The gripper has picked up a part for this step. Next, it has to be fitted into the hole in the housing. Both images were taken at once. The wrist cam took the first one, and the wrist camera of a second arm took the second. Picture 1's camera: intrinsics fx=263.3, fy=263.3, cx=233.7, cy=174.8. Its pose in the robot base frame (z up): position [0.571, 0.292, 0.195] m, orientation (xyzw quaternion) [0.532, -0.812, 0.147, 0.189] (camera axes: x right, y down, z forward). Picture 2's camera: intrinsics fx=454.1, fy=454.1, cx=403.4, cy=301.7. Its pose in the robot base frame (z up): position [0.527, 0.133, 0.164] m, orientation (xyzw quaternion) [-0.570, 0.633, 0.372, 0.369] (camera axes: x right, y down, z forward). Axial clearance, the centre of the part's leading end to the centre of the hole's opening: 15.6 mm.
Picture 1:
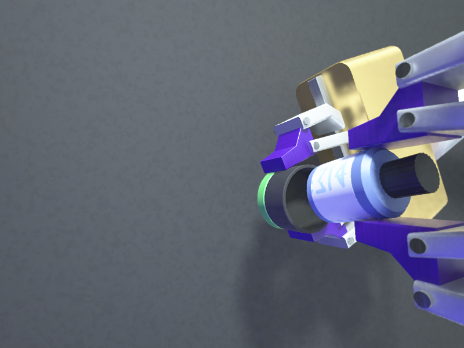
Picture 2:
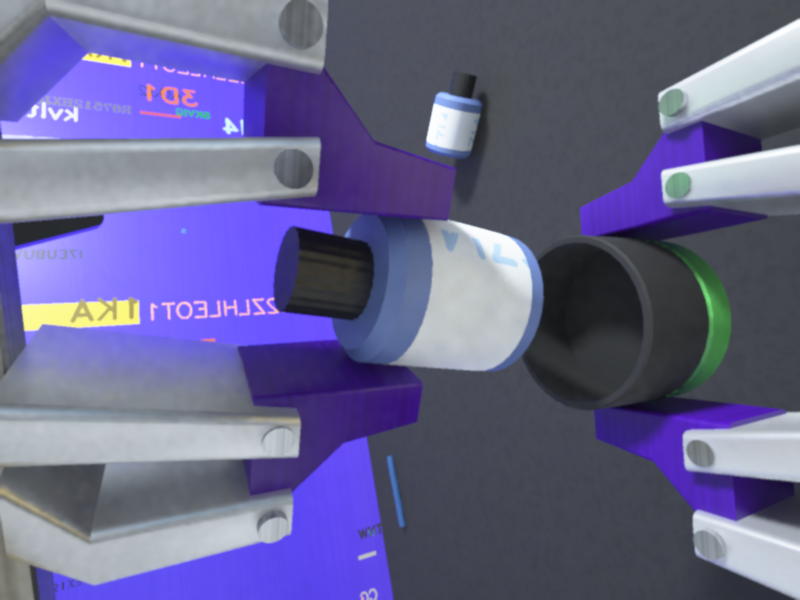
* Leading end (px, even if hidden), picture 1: x=326, y=194
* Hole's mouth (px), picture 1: x=311, y=198
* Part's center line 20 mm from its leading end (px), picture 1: x=363, y=186
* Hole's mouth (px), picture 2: x=570, y=322
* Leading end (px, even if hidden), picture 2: x=499, y=304
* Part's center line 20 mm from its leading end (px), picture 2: x=414, y=290
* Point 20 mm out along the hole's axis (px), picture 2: x=493, y=325
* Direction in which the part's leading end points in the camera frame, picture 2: [0.86, 0.13, 0.49]
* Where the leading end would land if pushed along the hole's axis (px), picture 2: x=556, y=303
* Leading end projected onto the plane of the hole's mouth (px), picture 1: x=303, y=194
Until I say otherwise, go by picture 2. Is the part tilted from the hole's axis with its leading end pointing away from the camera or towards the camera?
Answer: Away
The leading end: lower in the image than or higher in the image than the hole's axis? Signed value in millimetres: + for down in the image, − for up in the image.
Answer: -4.1
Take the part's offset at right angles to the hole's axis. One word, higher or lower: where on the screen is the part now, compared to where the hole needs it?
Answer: higher
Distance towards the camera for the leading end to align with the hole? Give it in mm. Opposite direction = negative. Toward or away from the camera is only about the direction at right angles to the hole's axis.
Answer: 3.8
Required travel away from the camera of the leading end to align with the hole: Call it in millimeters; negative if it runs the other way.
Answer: -3.8
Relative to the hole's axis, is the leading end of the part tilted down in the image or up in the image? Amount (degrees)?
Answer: 8° down
